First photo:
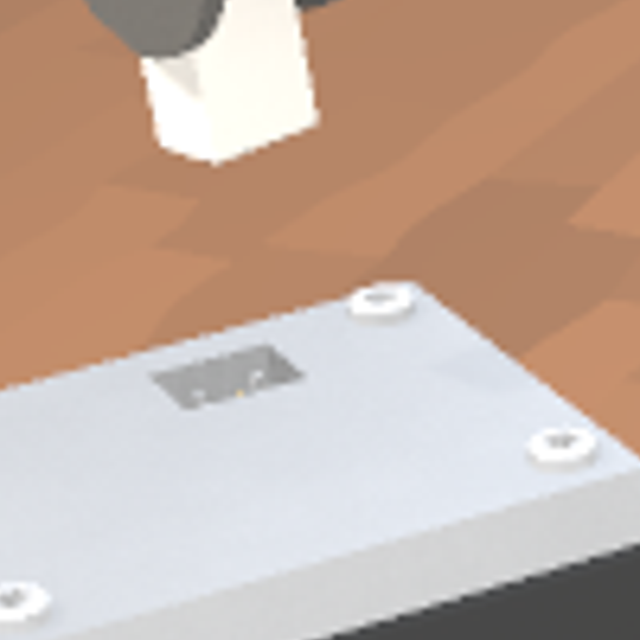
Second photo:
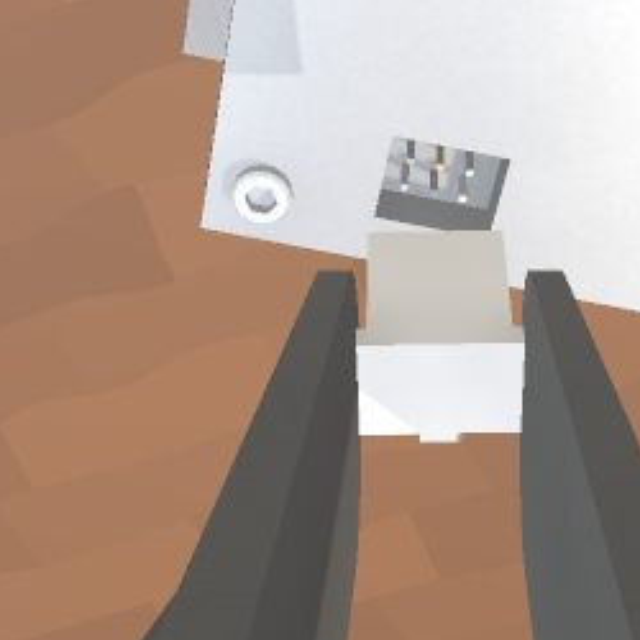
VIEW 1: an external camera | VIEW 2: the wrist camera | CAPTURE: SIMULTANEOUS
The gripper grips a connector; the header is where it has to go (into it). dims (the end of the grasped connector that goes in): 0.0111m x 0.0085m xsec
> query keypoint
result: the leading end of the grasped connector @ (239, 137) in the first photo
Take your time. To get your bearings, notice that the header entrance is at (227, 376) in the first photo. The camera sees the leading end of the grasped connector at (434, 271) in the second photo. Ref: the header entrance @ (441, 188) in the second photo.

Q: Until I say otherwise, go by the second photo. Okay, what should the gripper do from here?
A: Swing the connector's back end 4° closer to the camera, pivoting on its leading end. Turn it 13° clockwise, as seen from its back end. Move the connector 0.6 mm right and 5.8 mm farther from the camera. Then guide it straight in.
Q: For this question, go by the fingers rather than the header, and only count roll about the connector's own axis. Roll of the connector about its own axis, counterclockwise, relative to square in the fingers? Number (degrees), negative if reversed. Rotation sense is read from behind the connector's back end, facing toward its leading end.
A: 0
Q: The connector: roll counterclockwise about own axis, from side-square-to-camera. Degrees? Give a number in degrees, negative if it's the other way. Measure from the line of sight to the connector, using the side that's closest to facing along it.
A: -2
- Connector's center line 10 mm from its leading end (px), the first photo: (218, 29)
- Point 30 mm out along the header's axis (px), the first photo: (188, 67)
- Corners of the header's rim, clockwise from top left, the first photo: (147, 375), (267, 343), (308, 377), (186, 411)
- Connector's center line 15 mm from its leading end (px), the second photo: (440, 387)
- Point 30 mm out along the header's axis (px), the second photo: (441, 363)
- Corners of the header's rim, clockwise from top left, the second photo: (392, 135), (510, 159), (488, 239), (374, 217)
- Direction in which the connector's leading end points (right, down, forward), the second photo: [-0.03, -0.66, 0.75]
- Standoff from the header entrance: 24.8 mm
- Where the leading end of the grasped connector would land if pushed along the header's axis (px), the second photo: (435, 135)
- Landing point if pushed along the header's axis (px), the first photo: (270, 392)
